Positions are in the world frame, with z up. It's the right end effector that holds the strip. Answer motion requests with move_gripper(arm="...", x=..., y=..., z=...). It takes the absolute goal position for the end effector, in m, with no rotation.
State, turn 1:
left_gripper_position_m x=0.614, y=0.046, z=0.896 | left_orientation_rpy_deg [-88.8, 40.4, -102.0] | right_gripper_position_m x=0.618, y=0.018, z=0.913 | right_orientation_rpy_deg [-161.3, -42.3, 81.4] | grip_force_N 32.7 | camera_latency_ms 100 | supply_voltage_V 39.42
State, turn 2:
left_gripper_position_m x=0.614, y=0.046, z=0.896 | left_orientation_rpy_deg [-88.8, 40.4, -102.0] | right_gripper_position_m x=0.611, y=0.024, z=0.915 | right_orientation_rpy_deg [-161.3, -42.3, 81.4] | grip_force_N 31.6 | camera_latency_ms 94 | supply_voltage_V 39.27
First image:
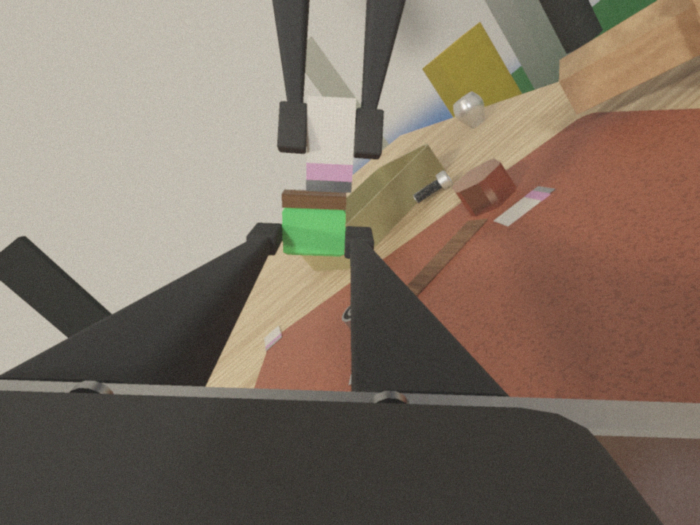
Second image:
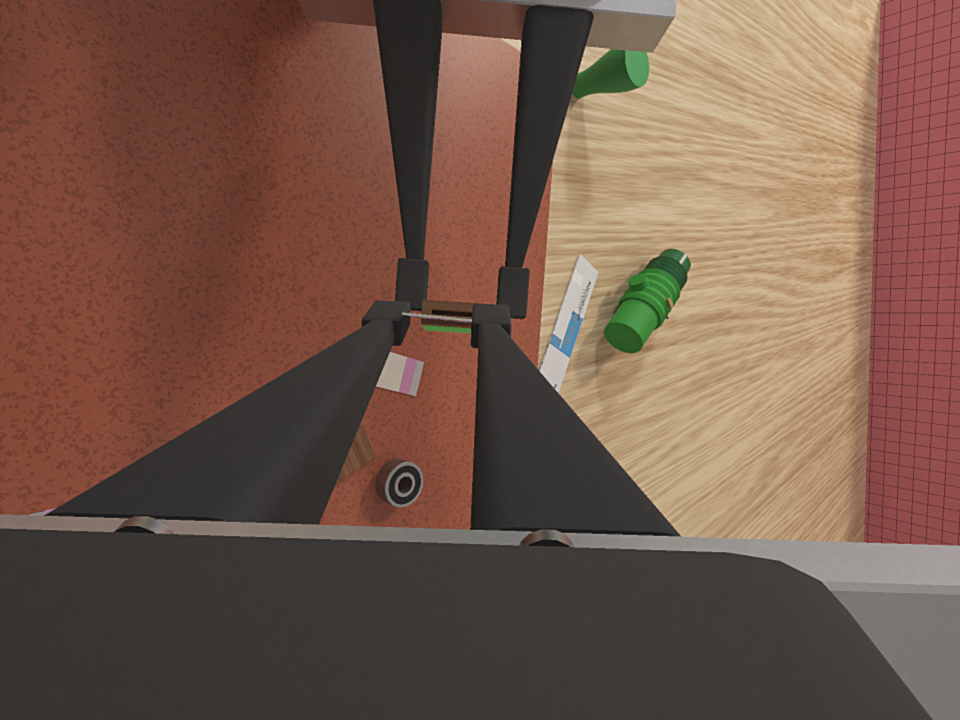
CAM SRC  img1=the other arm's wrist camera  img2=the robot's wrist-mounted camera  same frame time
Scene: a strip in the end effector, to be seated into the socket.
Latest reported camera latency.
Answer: 94 ms

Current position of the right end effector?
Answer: x=0.611, y=0.024, z=0.915
